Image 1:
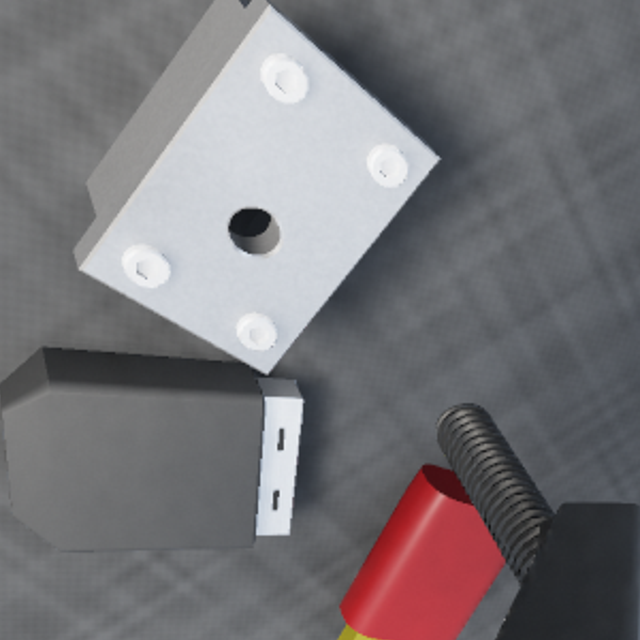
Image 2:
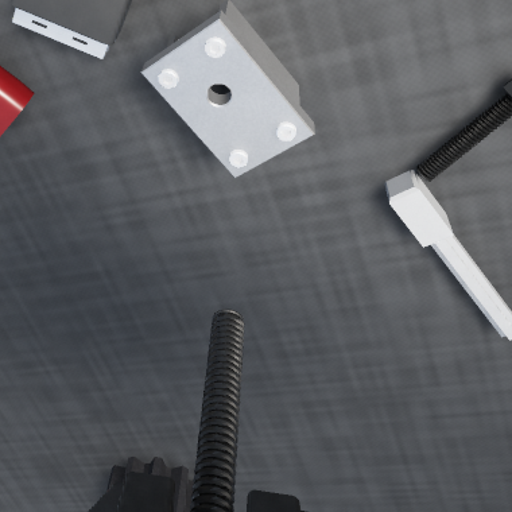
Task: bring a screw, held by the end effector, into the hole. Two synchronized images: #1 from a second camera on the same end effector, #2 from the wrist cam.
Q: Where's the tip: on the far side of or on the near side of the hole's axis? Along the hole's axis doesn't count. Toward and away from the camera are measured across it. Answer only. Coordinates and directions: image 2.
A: Far side
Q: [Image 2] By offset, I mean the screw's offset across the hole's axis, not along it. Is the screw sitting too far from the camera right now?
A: Yes
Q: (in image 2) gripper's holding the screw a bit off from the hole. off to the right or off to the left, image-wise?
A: to the right
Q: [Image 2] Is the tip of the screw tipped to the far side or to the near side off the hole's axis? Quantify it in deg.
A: 0 degrees
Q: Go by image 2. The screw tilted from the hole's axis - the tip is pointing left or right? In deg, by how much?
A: 0 degrees
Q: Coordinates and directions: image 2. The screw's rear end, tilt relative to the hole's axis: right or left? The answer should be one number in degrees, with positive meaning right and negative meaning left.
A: 0
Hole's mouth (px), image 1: (255, 233)
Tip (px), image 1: (463, 427)
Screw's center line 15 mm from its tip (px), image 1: (518, 518)
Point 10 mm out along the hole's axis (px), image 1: (272, 266)
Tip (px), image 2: (228, 319)
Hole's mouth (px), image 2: (219, 95)
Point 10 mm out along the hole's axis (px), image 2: (215, 115)
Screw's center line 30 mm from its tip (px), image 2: (212, 502)
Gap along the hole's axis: 64.4 mm
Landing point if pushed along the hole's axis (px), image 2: (245, 124)
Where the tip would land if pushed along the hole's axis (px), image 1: (302, 166)
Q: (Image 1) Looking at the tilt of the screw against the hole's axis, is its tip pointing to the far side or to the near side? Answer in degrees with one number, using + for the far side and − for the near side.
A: 0
